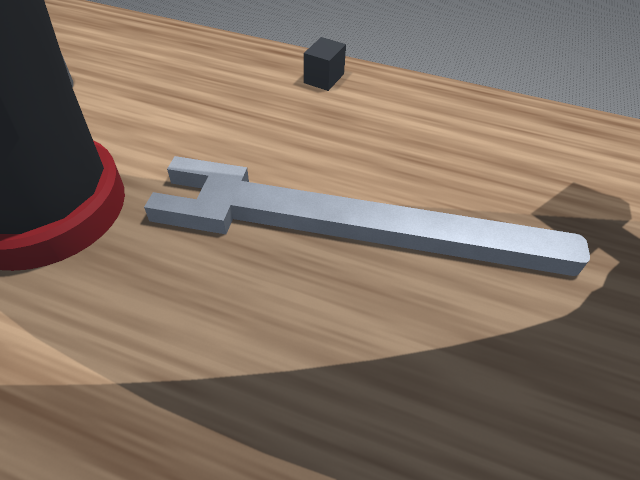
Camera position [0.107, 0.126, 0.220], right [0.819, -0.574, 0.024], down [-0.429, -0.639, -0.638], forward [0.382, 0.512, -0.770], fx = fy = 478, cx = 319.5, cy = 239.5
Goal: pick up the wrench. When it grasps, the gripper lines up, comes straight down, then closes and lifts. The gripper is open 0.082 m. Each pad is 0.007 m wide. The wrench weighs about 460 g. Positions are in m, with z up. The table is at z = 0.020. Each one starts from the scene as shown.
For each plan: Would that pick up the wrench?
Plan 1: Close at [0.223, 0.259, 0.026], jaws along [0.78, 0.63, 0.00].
Yes
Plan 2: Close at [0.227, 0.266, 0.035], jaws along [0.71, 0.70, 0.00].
No
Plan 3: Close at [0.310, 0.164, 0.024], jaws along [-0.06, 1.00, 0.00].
No
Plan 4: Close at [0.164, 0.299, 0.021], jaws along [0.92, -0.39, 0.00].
No
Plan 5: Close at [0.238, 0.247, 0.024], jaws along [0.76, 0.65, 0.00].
Yes
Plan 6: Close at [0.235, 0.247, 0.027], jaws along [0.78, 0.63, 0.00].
Yes
